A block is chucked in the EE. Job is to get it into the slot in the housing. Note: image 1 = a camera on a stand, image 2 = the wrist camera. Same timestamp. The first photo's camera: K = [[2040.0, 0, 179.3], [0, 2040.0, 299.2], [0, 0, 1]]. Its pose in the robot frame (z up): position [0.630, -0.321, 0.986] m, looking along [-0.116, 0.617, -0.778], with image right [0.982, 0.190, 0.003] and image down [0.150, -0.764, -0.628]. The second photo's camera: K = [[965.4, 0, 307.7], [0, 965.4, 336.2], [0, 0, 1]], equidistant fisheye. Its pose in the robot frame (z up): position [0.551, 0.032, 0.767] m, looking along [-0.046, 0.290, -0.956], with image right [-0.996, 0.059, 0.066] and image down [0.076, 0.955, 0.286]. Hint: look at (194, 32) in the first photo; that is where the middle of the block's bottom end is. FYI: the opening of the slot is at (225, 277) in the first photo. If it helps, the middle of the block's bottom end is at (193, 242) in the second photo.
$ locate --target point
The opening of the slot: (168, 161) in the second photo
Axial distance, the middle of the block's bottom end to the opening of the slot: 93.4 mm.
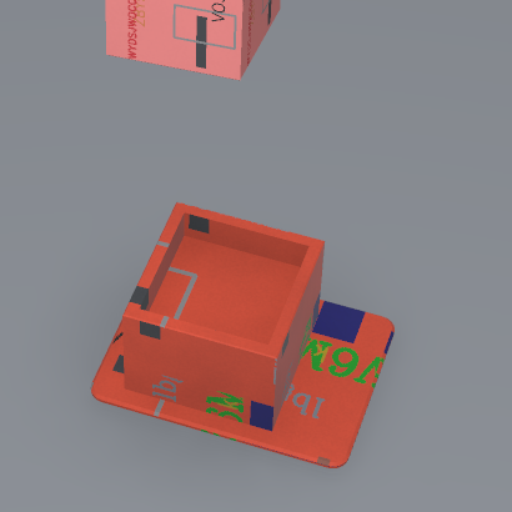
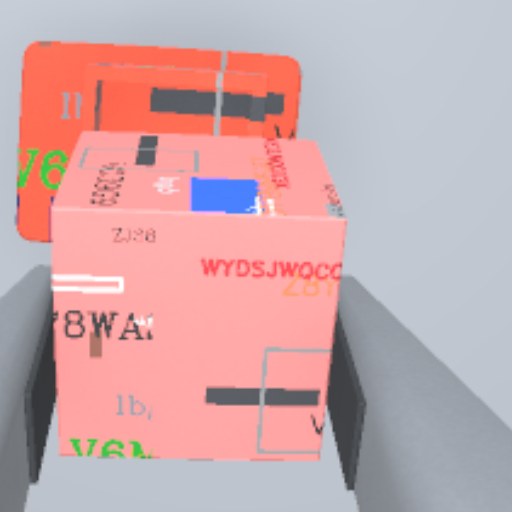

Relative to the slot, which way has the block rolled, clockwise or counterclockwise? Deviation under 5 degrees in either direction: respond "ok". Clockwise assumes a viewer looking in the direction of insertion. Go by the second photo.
ok
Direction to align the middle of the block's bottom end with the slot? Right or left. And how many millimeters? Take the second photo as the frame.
left, 11 mm
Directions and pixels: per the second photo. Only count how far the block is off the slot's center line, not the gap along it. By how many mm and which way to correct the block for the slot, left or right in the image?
11 mm left
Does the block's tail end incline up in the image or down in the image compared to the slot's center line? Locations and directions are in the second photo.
down
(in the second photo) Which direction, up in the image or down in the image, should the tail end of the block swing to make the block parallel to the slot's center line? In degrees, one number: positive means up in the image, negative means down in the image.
11
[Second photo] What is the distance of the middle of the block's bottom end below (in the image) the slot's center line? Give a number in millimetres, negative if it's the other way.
3
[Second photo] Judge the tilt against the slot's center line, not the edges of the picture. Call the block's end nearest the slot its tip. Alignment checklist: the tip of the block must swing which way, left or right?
right
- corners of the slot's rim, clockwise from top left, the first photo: (184, 212), (309, 246), (268, 344), (139, 308)
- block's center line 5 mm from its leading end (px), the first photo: (194, 16)
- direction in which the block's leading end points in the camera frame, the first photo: [-0.01, 0.77, 0.64]
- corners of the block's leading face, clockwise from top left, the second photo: (82, 130), (315, 140), (295, 344), (83, 338)
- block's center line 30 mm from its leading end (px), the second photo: (193, 328)
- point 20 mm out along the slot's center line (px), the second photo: (162, 171)
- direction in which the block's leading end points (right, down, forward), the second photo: [-0.11, -0.46, 0.88]
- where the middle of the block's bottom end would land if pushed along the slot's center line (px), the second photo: (212, 172)
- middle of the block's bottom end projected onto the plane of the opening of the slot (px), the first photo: (191, 262)
